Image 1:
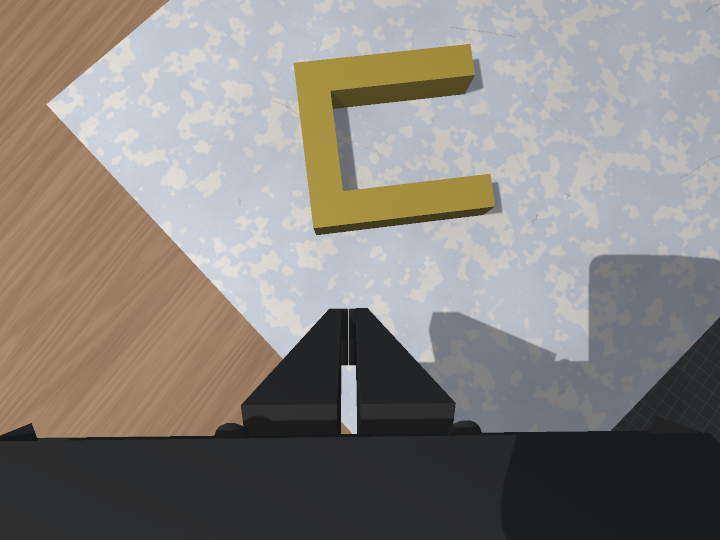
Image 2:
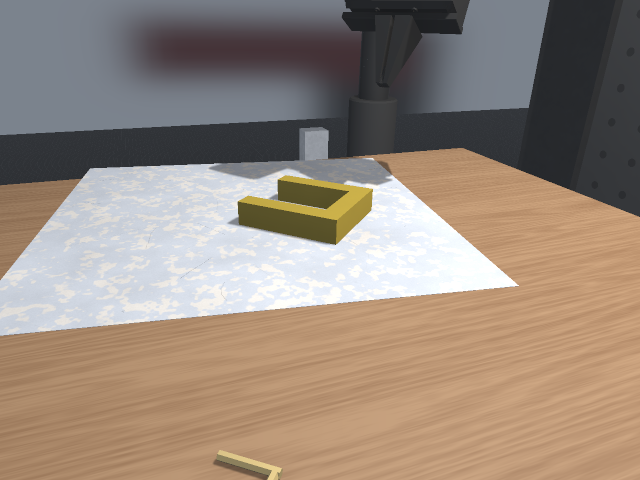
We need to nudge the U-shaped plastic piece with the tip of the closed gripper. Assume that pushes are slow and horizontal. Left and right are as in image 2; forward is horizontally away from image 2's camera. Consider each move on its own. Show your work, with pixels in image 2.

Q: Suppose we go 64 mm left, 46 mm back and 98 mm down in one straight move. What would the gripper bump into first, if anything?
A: Path of the gripper's tip: [382, 85] to [306, 209]
Height above the table: 100 mm to 2 mm
After 101 mm, a finger hits the U-shaped plastic piece at [323, 185].
Answer: The U-shaped plastic piece

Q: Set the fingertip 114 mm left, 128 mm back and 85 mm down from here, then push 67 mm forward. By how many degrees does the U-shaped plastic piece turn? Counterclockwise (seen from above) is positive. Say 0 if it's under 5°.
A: Center of mass: [316, 207]
Path: [231, 232] to [244, 199]
Looking along the push, its line passes 59 mm left of the center of mass.
Pushing on the left turns it clockwise.
Answer: -22

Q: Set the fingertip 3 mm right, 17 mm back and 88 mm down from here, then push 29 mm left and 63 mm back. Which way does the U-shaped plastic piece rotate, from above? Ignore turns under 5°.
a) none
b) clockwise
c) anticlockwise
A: Center of mass: [316, 207]
Path: [381, 188] to [354, 213]
Looking along the push, its line passes 34 mm left of the center of mass.
Pushing on the left turns it clockwise.
Answer: b

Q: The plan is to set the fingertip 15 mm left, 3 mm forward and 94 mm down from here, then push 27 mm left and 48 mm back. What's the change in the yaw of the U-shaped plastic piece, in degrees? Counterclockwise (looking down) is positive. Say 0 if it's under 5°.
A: Center of mass: [316, 207]
Path: [359, 187] to [331, 204]
Looking along the push, its line passes 2 mm left of the center of mass.
That leaves almost no lever to turn it.
Answer: 0

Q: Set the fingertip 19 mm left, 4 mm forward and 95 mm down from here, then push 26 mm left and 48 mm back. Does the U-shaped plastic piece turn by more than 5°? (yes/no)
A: Center of mass: [316, 207]
Path: [355, 188] to [329, 205]
The line of the push goes through the center of mass.
That leaves almost no lever to turn it.
Answer: no
